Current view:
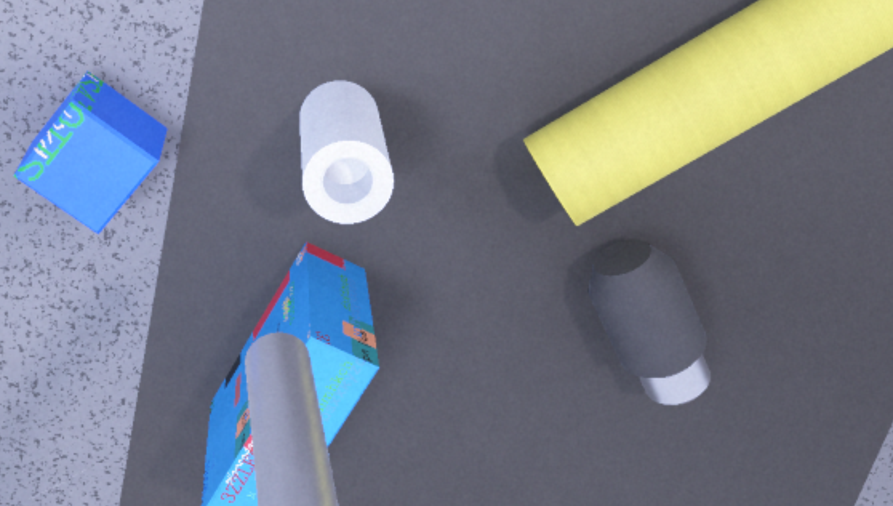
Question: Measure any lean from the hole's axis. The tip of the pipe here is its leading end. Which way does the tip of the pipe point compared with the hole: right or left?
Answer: Left
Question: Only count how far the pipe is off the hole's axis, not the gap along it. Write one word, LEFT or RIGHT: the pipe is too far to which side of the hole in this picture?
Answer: LEFT
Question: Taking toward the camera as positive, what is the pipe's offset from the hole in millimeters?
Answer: -1.0 mm
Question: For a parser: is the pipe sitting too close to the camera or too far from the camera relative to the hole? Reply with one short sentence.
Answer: It is too far from the camera.
